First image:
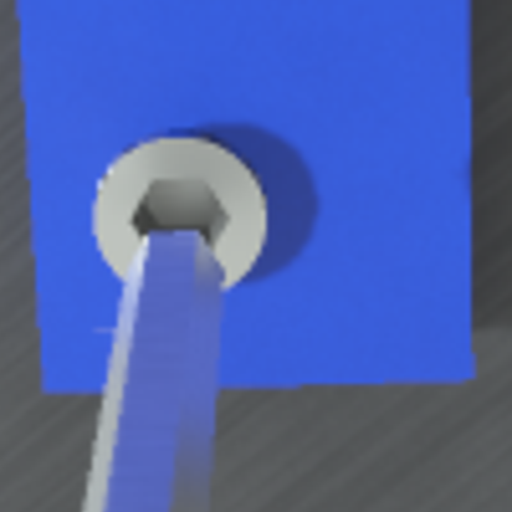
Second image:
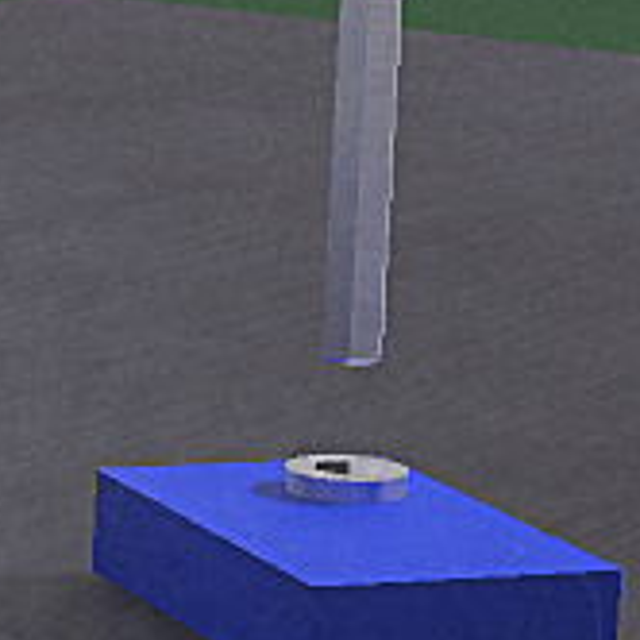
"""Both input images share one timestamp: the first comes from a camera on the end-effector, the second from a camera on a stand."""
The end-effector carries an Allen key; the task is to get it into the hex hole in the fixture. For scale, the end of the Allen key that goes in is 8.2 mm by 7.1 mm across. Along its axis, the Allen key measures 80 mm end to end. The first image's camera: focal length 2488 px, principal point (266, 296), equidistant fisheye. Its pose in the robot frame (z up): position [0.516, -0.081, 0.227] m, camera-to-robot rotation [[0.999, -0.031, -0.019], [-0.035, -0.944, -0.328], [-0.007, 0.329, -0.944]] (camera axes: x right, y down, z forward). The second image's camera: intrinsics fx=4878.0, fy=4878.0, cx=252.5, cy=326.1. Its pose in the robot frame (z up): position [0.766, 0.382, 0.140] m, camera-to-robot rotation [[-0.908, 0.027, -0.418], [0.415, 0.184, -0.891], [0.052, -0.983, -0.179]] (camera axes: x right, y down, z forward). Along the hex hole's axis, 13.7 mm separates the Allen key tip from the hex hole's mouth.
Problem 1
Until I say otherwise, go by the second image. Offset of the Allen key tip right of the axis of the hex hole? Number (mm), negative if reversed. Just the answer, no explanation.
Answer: -0.2

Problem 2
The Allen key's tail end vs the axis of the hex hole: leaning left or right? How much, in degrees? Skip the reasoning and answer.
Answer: 0°
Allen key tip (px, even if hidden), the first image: (175, 270)
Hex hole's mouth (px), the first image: (179, 220)
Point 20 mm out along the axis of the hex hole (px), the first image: (170, 293)
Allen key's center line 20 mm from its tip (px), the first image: (165, 353)
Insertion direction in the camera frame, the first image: [0.01, -0.33, 0.94]
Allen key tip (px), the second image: (351, 358)
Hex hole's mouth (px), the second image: (347, 467)
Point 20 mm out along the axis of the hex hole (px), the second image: (356, 308)
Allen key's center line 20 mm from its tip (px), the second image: (360, 198)
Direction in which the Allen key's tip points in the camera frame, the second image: [-0.05, 0.98, 0.18]
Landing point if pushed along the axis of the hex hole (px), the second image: (345, 467)
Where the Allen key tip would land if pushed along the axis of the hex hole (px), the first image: (182, 221)
